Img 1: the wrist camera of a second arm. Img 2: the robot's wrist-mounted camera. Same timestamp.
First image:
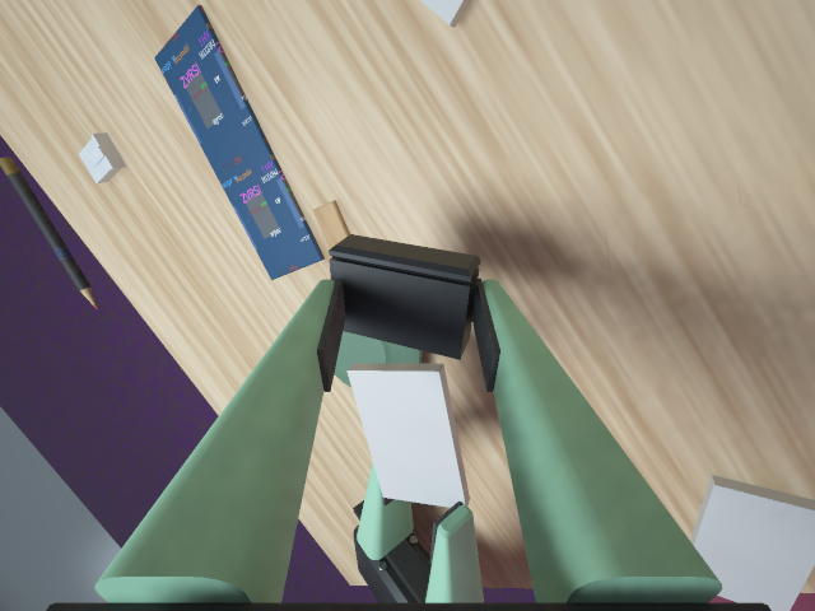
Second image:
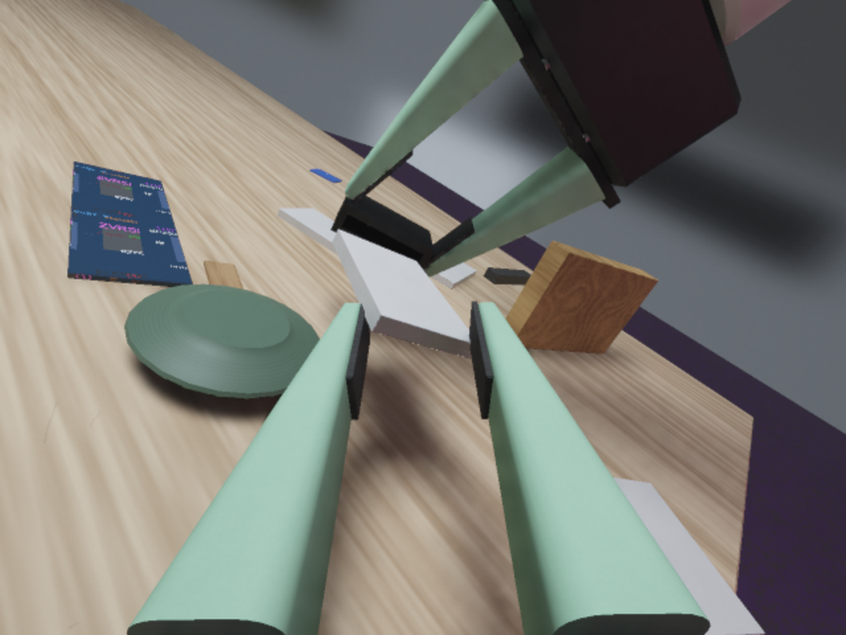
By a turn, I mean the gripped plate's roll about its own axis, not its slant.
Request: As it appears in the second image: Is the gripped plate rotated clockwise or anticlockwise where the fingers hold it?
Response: clockwise
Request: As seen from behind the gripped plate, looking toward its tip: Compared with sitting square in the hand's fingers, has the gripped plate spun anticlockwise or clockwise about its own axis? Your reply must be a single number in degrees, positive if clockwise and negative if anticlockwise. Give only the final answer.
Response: +31
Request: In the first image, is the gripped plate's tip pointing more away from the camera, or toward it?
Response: toward
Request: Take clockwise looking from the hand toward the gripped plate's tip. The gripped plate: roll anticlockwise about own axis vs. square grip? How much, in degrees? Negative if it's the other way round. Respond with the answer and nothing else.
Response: -31
